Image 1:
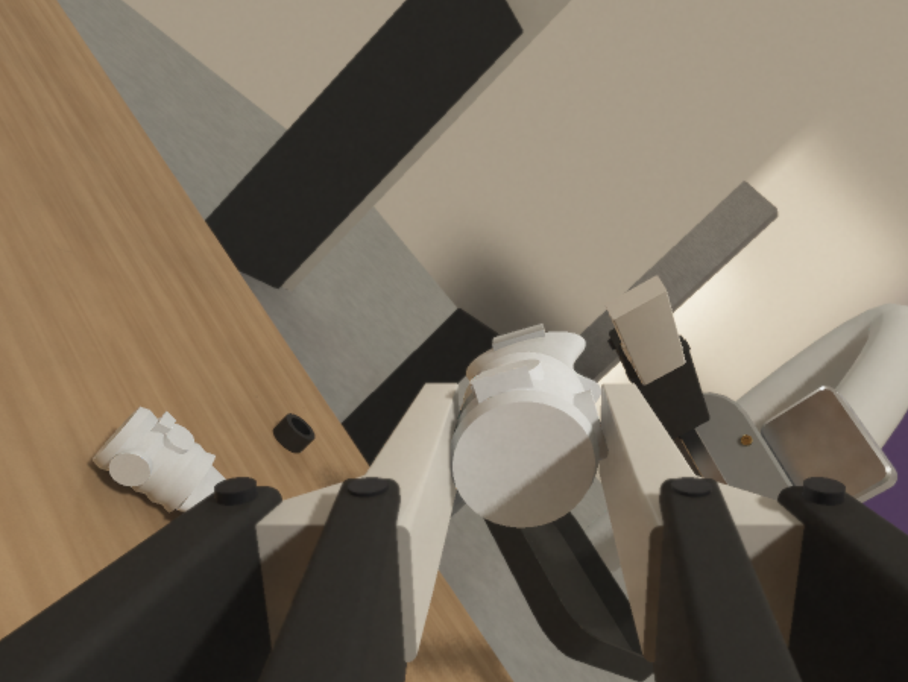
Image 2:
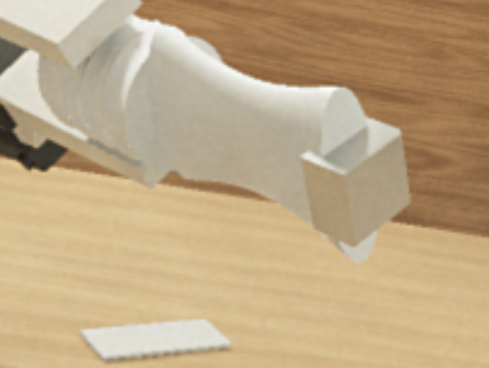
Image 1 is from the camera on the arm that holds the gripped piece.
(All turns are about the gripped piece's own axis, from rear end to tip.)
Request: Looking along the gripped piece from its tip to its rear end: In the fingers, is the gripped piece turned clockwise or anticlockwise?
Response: Clockwise

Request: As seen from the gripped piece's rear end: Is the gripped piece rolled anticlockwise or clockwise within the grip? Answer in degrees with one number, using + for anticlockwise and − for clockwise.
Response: 16.5

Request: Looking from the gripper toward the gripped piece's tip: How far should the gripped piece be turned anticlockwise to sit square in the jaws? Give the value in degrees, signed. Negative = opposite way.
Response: -16.5
